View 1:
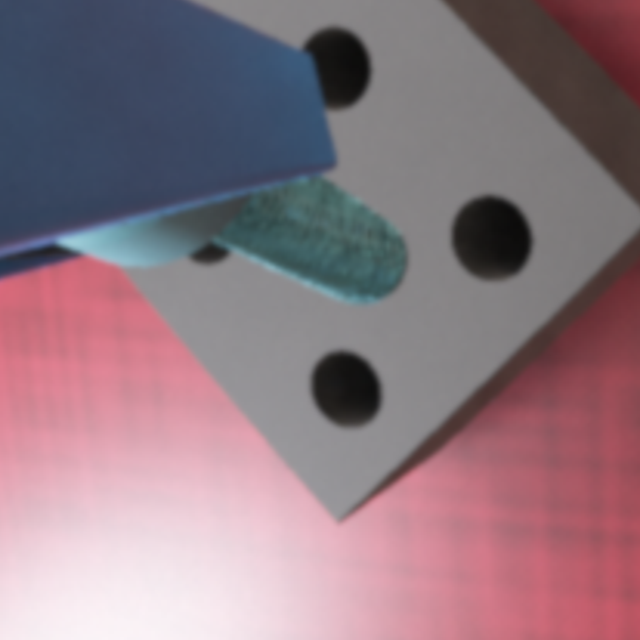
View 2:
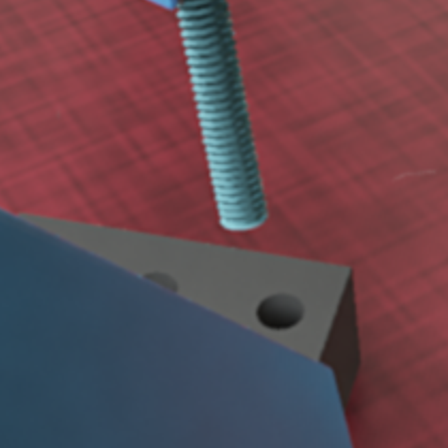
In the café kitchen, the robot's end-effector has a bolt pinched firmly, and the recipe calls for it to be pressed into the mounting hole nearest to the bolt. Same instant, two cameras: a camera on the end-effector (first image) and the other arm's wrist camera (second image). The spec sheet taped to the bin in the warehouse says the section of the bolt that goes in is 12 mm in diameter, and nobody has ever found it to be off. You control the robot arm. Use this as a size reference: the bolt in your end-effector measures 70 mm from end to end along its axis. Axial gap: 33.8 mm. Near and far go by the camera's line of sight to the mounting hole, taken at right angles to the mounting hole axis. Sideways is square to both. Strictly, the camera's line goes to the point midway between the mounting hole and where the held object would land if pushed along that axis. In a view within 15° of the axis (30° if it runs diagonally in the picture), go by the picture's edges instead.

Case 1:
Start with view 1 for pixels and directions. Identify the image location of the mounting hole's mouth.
(491, 238)
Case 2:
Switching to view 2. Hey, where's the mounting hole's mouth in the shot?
(280, 311)
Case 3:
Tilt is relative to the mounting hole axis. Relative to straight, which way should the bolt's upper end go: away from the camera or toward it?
Its upper end should go toward the camera.
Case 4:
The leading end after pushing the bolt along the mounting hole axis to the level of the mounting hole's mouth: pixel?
(264, 312)
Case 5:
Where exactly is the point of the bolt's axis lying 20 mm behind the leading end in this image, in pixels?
(229, 139)
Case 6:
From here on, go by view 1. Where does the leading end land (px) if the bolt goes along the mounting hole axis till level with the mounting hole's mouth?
(466, 223)
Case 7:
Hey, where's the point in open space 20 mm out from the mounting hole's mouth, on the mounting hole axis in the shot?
(437, 261)
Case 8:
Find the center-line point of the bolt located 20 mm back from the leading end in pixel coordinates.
(310, 229)
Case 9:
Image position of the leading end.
(366, 260)
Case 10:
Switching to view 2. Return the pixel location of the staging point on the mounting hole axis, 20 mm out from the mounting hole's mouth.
(270, 259)
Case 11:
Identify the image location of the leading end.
(245, 220)
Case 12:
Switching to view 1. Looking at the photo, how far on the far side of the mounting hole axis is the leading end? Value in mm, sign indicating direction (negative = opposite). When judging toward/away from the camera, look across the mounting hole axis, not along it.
+2.8
